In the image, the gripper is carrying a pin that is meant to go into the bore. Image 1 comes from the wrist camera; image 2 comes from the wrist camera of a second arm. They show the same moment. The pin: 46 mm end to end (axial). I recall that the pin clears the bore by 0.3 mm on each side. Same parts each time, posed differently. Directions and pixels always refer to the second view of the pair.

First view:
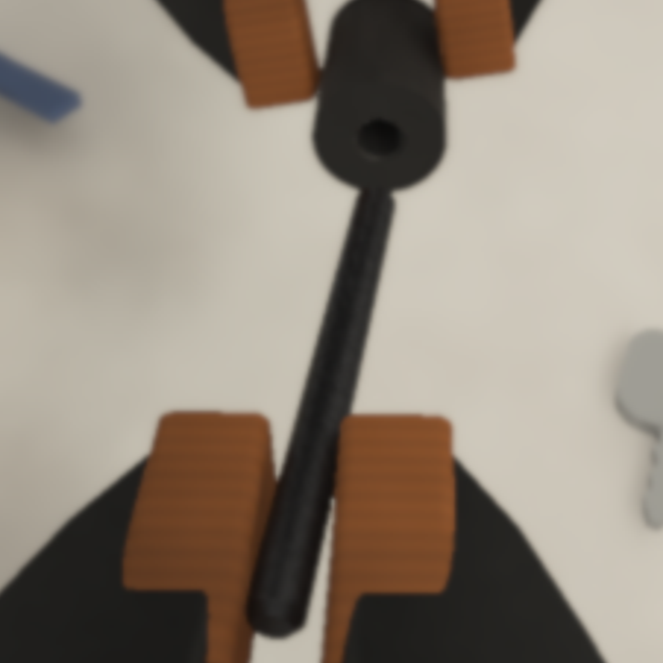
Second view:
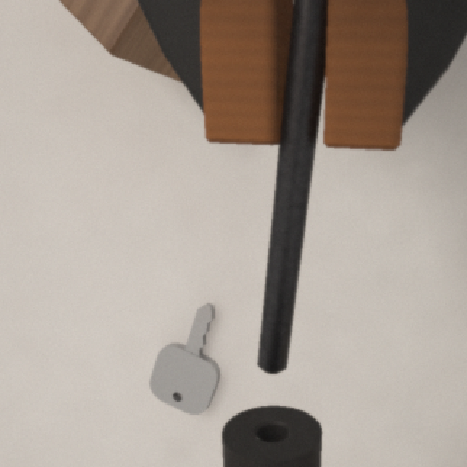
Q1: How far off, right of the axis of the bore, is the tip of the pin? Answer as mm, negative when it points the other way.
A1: -0.1
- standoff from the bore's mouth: 10.7 mm

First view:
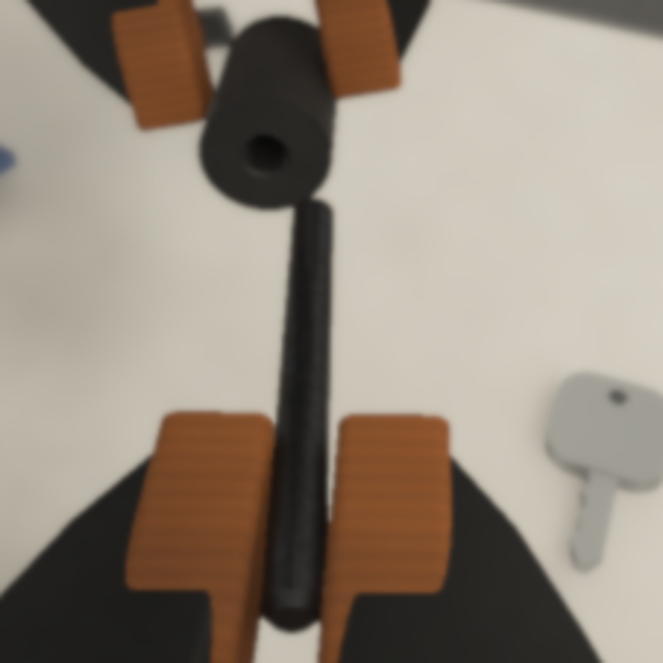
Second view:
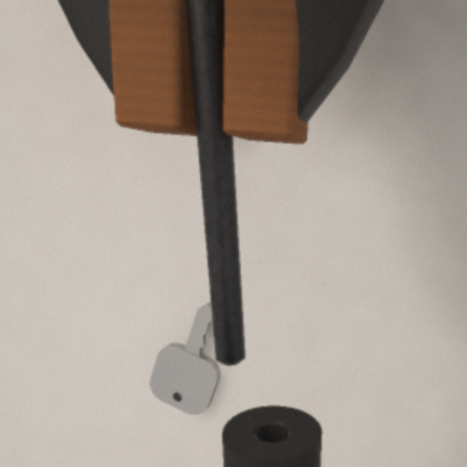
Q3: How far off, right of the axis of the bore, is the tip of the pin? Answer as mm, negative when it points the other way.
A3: -6.0
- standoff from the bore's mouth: 11.2 mm

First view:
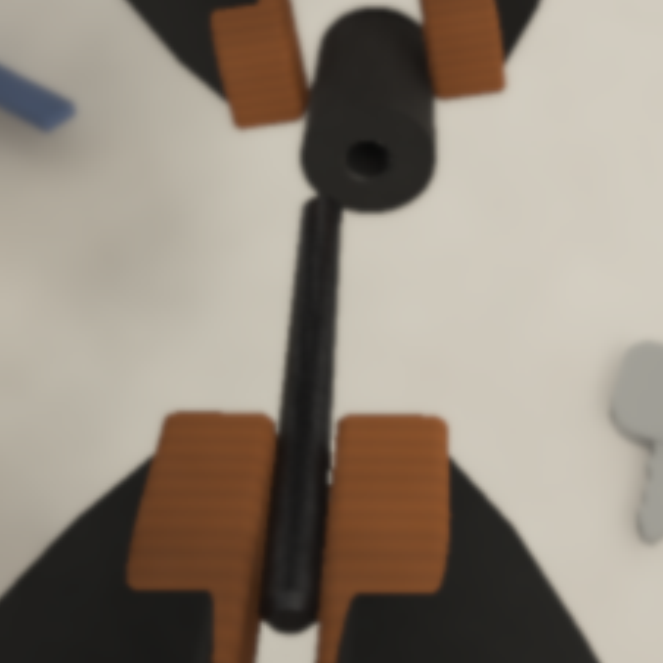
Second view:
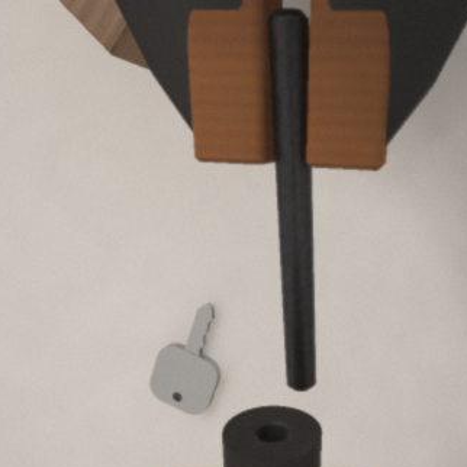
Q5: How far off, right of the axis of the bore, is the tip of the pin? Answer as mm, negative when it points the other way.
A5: 4.3
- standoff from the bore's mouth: 8.4 mm

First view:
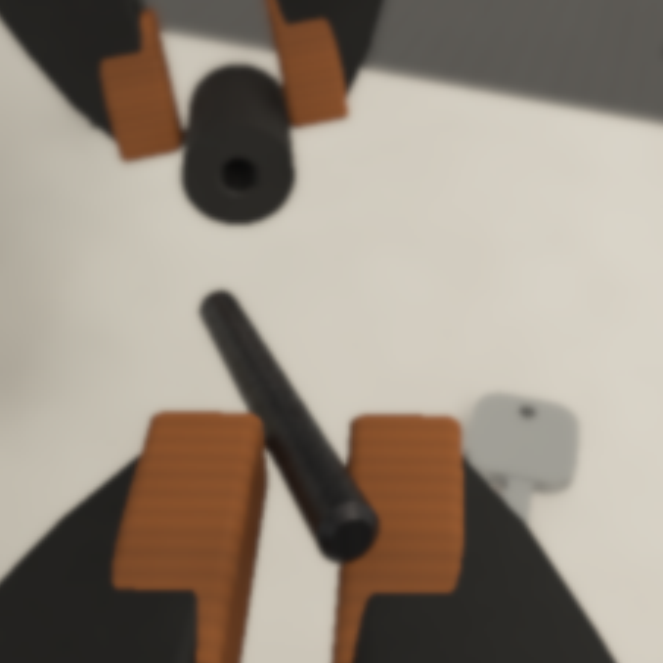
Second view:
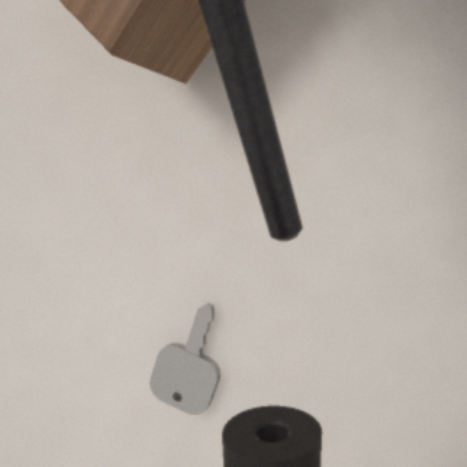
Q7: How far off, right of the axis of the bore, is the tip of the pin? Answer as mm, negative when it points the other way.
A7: 2.1
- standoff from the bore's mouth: 30.2 mm

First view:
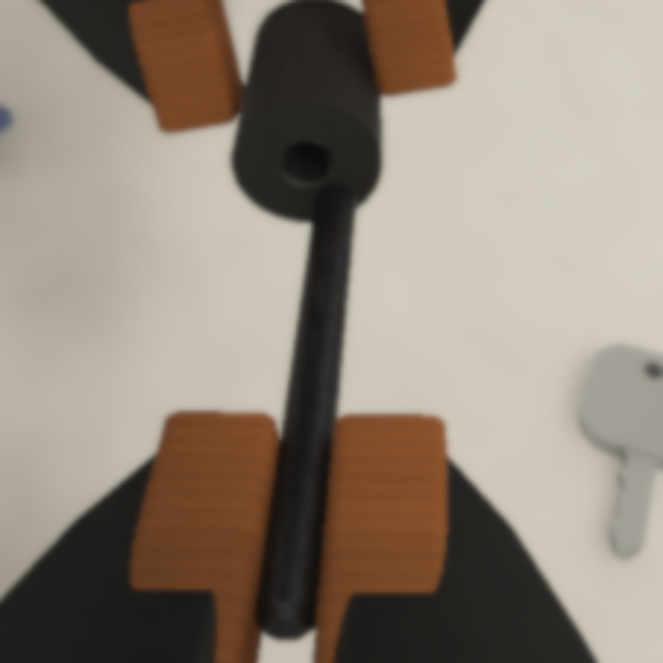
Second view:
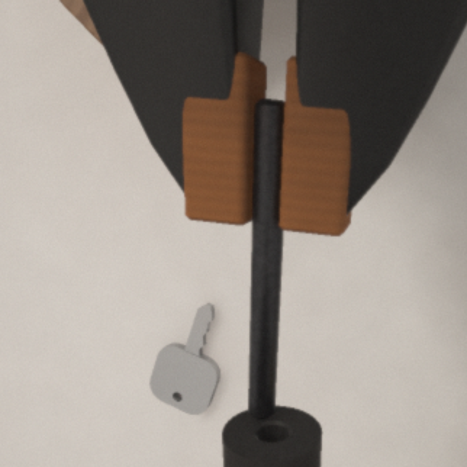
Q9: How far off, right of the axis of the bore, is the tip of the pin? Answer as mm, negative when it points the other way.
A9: -1.7
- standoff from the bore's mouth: 0.2 mm

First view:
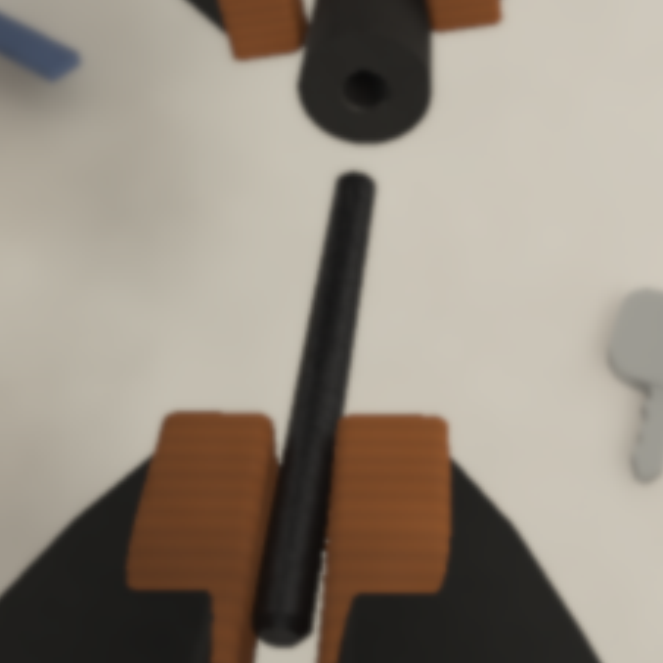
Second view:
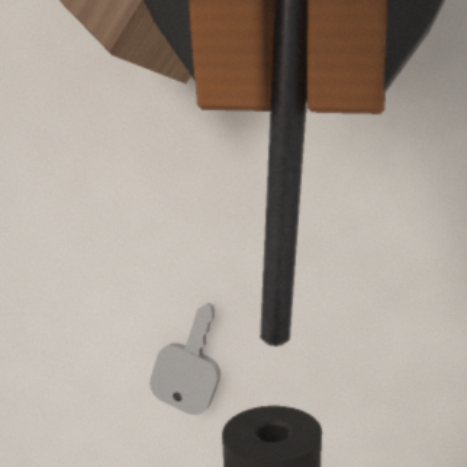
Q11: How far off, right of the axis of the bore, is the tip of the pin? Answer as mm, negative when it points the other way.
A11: 0.4
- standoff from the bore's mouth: 14.4 mm
